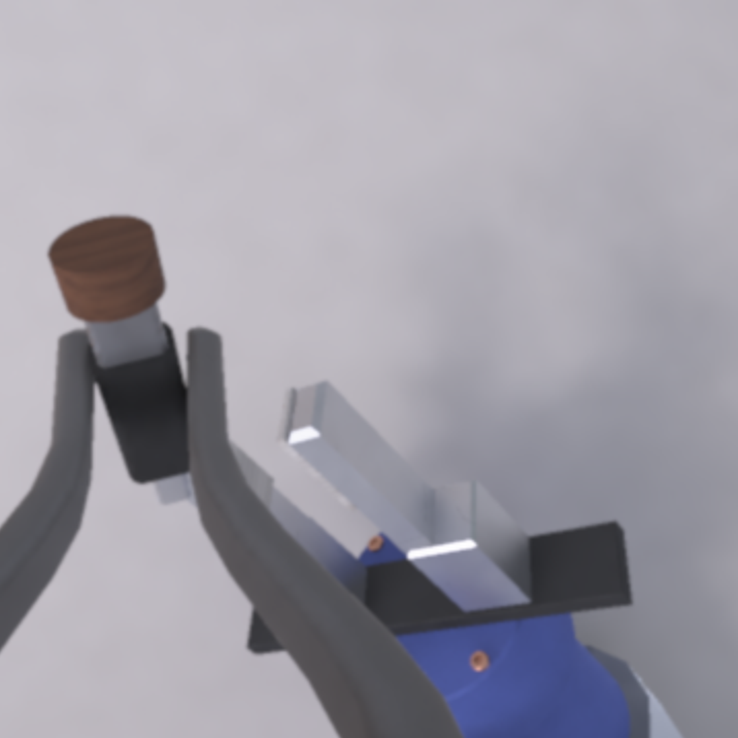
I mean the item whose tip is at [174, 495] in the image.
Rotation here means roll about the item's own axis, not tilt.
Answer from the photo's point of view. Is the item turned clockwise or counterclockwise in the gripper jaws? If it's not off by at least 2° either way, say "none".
Counterclockwise
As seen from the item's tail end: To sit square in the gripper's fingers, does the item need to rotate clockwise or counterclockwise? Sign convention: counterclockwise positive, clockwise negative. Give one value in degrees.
-10
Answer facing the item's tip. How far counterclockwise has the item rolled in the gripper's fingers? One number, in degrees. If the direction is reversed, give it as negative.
-10
